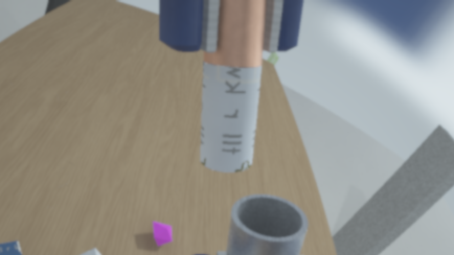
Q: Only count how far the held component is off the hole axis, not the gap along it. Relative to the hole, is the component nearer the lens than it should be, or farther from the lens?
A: Farther

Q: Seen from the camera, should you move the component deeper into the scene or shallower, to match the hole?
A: Shallower

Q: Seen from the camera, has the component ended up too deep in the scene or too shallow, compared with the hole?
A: Too deep

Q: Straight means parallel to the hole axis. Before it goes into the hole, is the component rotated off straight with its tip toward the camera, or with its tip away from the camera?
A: It's rotated with its tip toward the camera.

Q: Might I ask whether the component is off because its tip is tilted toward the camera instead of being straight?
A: Yes

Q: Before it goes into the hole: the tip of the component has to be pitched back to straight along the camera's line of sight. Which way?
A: Away from the lens

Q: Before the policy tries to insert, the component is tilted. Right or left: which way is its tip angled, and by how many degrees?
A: Right, 2 degrees

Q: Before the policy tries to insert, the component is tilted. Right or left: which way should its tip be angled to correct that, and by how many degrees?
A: Left, 2 degrees

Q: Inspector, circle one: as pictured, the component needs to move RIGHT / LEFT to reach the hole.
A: Right

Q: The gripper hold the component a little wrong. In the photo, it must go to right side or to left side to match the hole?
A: Right side
